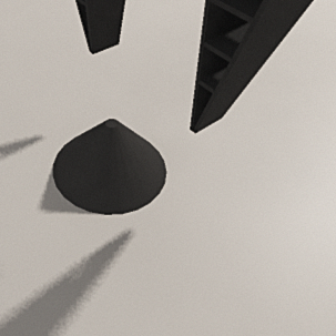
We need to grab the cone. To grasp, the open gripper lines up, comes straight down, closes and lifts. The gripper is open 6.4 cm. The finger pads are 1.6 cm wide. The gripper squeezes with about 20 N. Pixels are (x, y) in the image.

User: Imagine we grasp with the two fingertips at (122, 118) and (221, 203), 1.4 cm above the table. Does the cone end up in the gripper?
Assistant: No.
